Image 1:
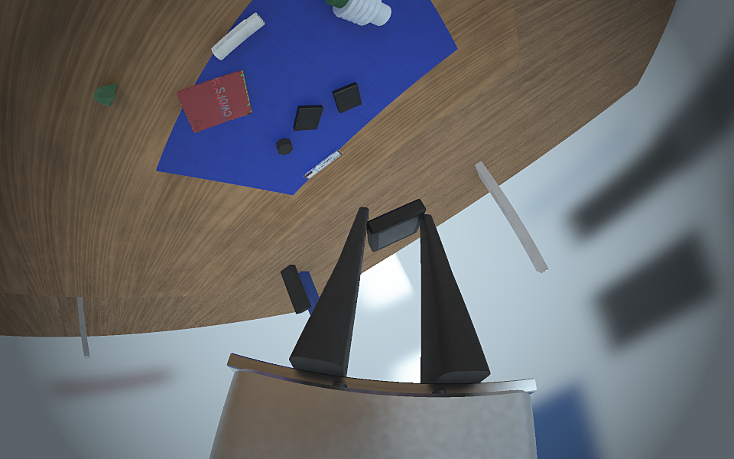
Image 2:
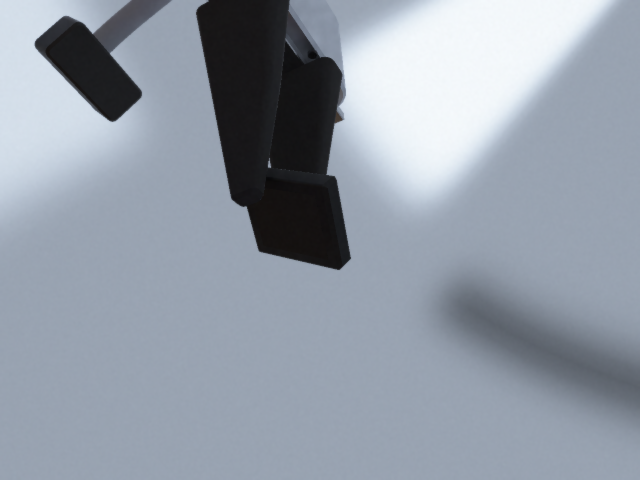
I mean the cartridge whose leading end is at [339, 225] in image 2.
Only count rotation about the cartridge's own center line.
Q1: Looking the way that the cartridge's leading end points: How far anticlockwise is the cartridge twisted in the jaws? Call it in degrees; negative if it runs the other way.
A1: 31

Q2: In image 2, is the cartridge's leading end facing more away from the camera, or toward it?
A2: toward

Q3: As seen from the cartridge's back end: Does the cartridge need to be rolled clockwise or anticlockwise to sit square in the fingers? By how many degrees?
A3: clockwise, 31°
